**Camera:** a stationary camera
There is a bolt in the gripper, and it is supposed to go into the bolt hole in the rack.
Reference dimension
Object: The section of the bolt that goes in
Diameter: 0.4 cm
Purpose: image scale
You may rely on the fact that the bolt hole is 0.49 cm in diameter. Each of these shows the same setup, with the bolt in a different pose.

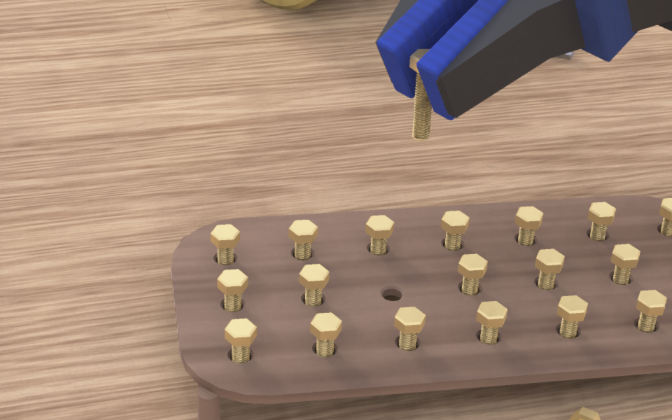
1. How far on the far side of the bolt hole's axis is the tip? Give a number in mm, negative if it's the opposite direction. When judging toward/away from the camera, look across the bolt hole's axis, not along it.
1.1
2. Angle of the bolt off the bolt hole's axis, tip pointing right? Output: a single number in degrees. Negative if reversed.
1
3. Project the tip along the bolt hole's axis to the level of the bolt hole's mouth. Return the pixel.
[406, 291]
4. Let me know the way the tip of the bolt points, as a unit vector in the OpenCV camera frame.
[-0.03, 0.83, 0.55]

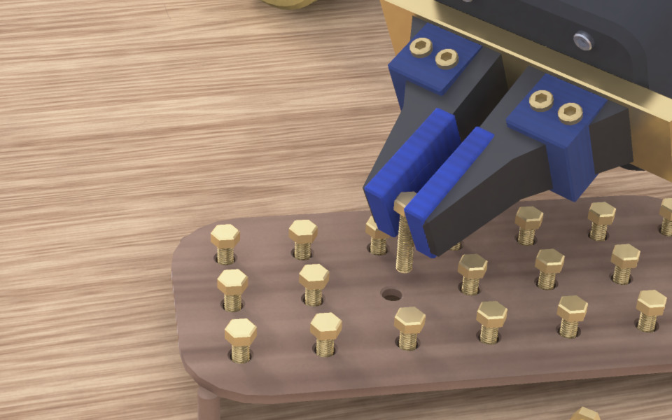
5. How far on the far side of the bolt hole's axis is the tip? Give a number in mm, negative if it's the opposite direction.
2.7
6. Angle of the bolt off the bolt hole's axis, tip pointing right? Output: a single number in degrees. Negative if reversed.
0
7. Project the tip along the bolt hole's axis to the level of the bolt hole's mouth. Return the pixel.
[402, 287]
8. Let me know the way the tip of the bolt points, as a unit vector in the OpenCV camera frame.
[-0.04, 0.82, 0.57]

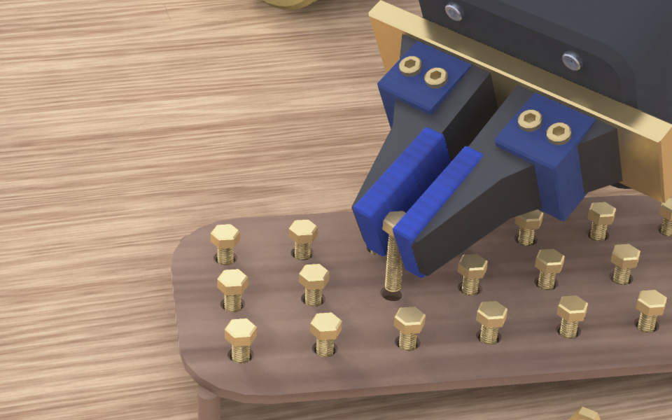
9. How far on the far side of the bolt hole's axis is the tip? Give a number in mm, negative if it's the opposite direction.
0.0
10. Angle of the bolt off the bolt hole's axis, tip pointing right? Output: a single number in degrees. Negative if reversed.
0
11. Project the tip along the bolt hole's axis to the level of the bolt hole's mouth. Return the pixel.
[392, 293]
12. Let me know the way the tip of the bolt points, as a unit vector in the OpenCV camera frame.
[-0.04, 0.82, 0.57]

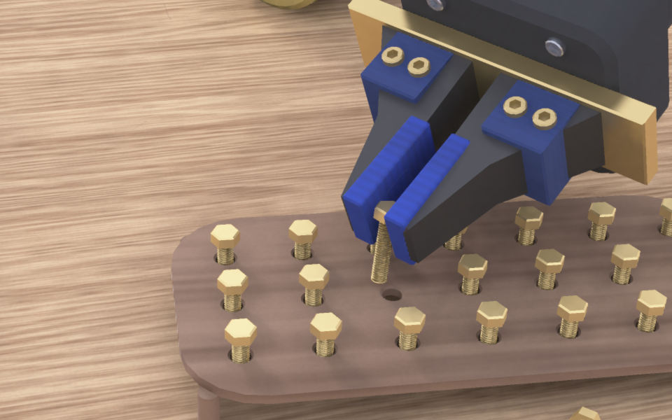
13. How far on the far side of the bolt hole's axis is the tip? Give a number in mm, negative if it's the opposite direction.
2.4
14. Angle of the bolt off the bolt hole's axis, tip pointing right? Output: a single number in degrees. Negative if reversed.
-4
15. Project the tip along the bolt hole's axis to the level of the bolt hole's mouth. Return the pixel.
[378, 285]
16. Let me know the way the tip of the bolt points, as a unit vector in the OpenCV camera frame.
[-0.11, 0.87, 0.49]

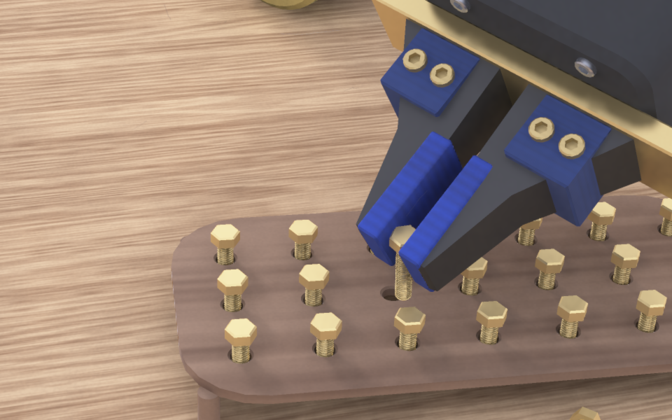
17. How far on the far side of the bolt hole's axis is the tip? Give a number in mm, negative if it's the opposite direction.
-8.3
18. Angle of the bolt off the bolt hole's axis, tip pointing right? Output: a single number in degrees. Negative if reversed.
2
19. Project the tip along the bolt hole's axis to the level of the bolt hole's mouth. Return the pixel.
[401, 316]
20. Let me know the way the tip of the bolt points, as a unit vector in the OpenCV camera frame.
[0.01, 0.70, 0.72]

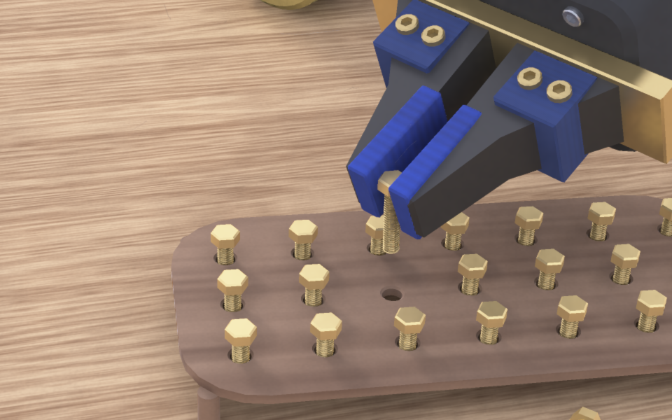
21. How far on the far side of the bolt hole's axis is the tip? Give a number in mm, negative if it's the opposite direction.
-0.6
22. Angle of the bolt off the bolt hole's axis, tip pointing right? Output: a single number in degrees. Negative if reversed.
2
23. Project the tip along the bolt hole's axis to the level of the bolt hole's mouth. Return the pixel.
[387, 294]
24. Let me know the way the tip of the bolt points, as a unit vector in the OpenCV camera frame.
[-0.01, 0.81, 0.58]

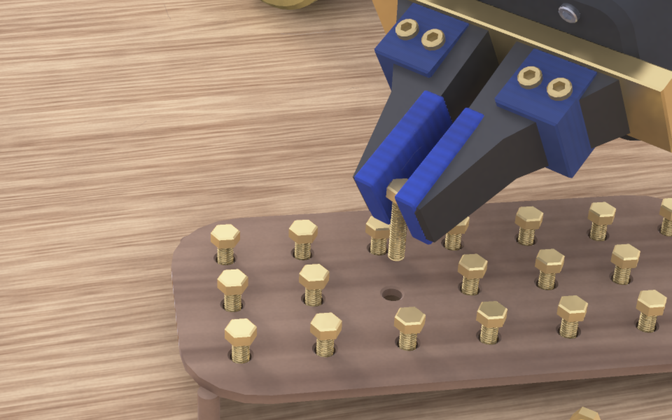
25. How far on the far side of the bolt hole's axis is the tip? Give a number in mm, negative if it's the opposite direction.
0.3
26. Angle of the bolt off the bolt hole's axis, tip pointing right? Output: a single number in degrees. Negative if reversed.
0
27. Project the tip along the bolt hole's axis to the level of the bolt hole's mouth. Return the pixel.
[393, 292]
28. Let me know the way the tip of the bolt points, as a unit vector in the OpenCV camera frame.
[-0.05, 0.81, 0.58]

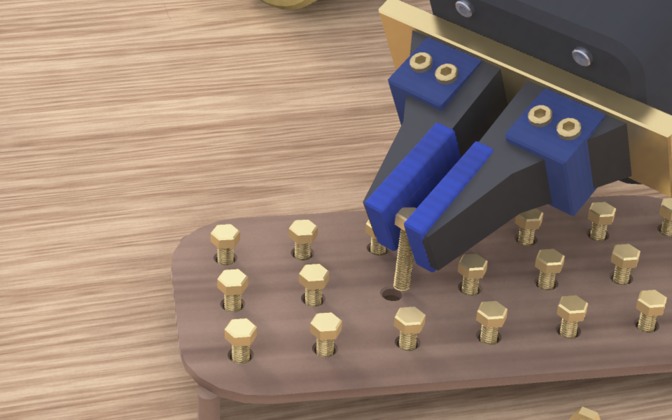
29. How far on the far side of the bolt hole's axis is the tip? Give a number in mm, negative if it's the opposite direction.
1.0
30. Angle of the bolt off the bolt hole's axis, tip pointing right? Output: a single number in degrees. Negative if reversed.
-2
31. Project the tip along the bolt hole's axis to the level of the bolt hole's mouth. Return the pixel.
[400, 291]
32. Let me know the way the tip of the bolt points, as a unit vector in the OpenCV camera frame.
[-0.09, 0.88, 0.48]
